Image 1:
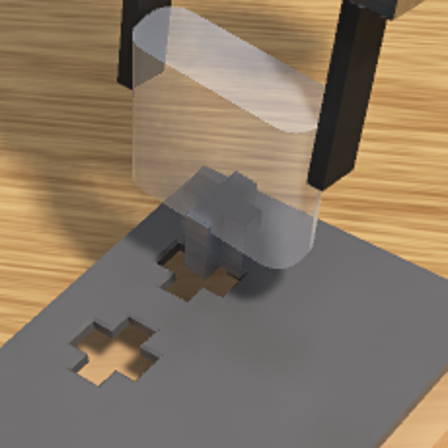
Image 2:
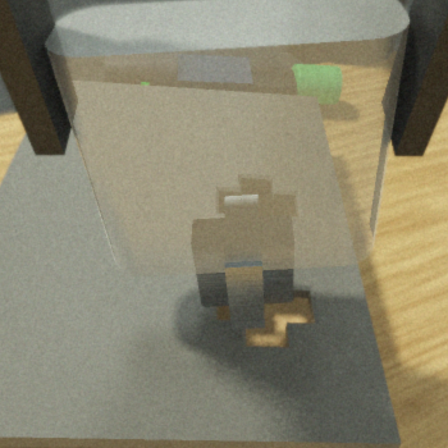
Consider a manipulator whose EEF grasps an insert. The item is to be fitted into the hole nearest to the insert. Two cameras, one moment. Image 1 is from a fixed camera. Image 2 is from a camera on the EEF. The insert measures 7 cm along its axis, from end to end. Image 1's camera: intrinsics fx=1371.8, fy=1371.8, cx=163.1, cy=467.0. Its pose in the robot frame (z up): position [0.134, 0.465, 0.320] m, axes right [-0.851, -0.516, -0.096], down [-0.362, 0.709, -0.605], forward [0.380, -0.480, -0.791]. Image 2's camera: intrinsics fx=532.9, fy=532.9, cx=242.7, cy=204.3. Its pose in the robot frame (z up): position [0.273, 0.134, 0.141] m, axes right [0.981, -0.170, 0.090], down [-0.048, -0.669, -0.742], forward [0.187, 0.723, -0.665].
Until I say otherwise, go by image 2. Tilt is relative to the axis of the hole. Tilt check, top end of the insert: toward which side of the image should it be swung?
Right

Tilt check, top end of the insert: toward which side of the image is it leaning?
Left

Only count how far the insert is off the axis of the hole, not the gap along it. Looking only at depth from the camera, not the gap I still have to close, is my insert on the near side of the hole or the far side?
It's on the near side.

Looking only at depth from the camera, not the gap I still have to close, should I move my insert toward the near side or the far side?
Toward the far side.

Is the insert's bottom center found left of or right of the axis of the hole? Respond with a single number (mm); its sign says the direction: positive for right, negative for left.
-5.1

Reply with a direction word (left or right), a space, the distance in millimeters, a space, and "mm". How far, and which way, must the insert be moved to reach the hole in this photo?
right 5.1 mm

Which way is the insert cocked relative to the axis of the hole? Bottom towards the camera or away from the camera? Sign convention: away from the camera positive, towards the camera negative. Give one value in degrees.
1.6

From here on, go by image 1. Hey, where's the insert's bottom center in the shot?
[218, 252]

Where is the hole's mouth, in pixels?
[199, 266]

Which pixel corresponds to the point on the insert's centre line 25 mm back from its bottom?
[222, 193]

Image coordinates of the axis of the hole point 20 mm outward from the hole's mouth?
[194, 217]

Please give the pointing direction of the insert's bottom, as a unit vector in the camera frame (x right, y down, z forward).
[-0.02, 0.53, 0.85]

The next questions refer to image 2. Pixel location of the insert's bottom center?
[247, 292]

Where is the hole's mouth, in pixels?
[265, 302]

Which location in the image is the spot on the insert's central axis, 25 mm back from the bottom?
[241, 221]

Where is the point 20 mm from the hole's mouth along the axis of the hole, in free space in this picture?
[275, 250]

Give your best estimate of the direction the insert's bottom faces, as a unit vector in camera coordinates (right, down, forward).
[0.05, 0.74, 0.67]

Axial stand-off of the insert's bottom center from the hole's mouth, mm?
6.8 mm

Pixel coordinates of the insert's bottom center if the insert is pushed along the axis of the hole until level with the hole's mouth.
[244, 309]

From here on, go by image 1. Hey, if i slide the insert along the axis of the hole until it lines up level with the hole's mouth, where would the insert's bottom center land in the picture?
[219, 269]

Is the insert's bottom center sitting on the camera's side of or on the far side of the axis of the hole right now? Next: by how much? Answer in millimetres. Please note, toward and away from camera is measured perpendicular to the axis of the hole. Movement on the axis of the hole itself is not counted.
1.8 mm to the camera's side
